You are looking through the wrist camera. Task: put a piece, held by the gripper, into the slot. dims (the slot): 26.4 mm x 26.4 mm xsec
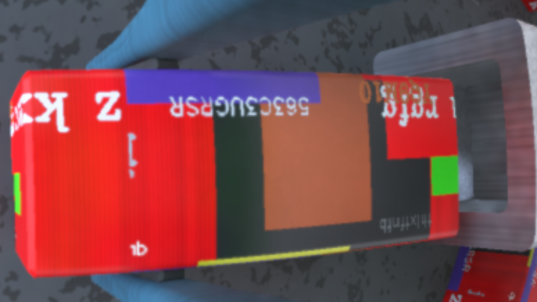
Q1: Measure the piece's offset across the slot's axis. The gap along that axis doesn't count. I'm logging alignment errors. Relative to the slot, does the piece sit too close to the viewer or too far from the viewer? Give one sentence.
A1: It sits too far from the viewer.
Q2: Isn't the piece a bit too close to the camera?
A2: No
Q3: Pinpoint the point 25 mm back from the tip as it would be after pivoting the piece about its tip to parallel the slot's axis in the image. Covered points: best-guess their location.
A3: [321, 162]
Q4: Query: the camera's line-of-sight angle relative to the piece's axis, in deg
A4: 45
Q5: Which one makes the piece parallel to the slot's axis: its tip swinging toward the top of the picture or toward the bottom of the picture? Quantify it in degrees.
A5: 1° down
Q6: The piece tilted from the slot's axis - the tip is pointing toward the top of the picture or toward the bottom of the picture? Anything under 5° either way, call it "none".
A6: none
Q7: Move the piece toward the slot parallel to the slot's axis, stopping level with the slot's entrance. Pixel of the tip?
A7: [437, 158]
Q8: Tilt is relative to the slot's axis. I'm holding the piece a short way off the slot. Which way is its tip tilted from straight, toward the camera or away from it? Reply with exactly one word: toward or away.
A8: toward
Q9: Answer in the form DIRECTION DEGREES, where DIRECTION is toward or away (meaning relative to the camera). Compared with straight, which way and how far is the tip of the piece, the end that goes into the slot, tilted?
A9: toward 8
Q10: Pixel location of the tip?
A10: [411, 159]
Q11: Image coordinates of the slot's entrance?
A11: [450, 139]
